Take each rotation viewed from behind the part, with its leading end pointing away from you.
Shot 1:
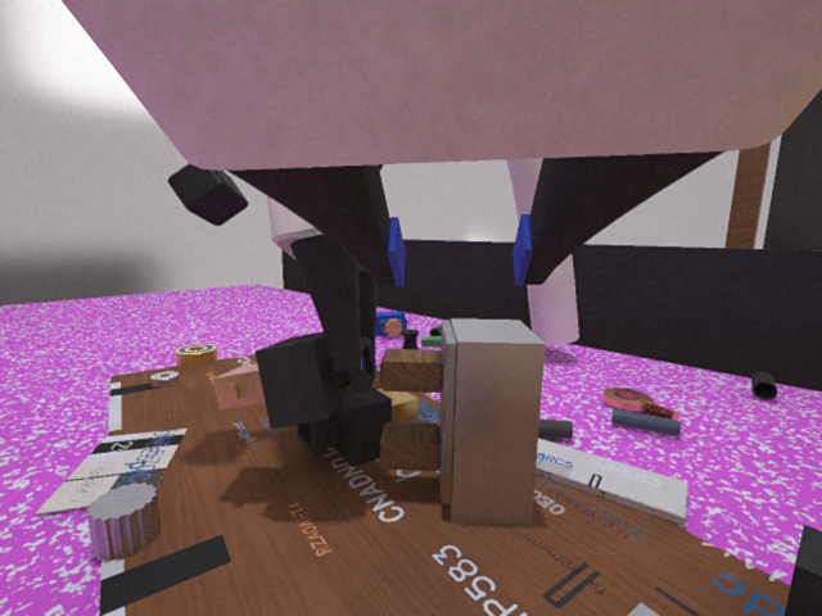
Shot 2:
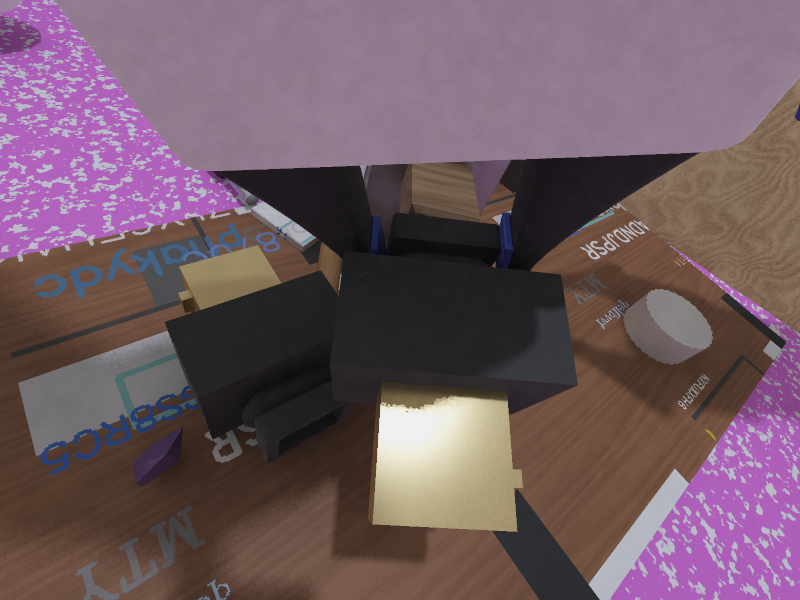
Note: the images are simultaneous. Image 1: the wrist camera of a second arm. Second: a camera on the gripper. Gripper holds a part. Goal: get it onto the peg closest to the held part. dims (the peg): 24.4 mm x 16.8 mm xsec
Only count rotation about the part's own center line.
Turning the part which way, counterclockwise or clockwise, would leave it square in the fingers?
counterclockwise
